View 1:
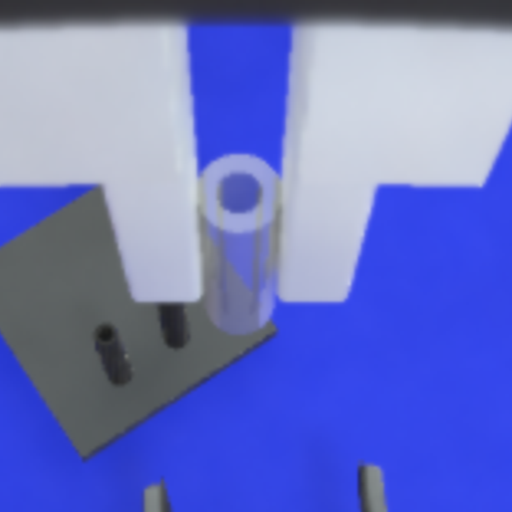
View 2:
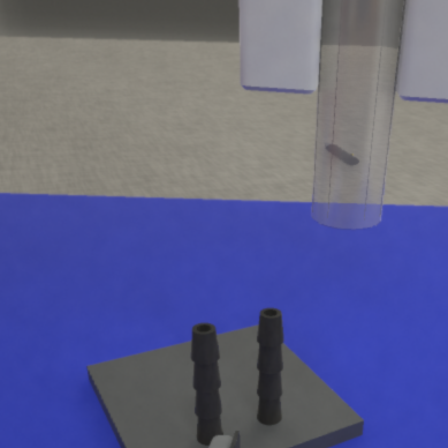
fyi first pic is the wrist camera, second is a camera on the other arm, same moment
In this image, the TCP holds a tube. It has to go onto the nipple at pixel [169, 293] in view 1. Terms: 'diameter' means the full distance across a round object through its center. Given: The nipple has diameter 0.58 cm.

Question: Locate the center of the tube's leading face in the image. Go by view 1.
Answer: (239, 302)

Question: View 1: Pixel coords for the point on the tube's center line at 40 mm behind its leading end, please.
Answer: (239, 205)

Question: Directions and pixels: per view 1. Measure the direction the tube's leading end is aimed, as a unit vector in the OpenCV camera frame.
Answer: [0.00, 0.24, 0.97]

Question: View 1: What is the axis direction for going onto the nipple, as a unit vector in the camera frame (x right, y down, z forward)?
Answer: [0.00, 0.24, 0.97]

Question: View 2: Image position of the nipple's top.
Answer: (270, 312)

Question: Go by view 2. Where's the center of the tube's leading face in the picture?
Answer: (345, 218)

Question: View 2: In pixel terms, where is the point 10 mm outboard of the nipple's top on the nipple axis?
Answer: (271, 267)

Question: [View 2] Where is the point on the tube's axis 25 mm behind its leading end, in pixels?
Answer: (360, 48)

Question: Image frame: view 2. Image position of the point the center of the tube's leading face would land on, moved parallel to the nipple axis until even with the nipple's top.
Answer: (335, 343)

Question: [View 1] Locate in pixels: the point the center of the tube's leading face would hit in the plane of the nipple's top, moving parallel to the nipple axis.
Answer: (239, 345)

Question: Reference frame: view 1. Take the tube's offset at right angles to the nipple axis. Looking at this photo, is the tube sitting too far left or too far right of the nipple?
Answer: It's sitting too far right.

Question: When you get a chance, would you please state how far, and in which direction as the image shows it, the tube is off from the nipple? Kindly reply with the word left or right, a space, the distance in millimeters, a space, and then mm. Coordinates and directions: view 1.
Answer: right 12.4 mm

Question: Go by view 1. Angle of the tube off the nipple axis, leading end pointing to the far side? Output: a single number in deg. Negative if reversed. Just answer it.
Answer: 0

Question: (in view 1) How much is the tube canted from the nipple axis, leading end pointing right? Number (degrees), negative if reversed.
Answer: 0

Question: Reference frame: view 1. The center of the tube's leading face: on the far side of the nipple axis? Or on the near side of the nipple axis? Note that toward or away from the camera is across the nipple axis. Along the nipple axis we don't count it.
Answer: near side

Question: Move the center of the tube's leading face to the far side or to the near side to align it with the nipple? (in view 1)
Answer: far side
